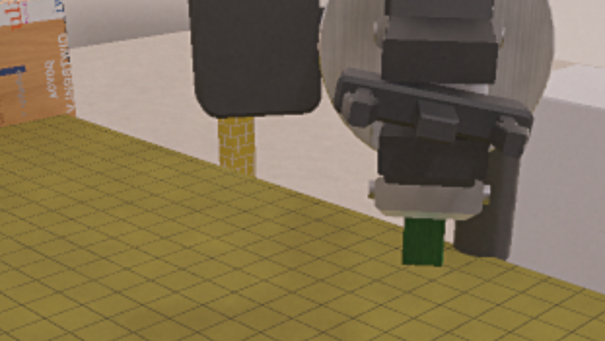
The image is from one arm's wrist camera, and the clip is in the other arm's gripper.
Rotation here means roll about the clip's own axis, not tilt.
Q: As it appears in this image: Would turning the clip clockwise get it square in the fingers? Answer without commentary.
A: no
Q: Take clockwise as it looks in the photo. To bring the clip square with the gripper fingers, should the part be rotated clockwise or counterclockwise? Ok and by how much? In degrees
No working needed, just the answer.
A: counterclockwise, 9 deg
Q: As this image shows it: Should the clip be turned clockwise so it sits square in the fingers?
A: no
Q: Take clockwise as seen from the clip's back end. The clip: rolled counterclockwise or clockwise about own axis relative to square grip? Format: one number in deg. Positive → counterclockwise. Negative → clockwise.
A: 9
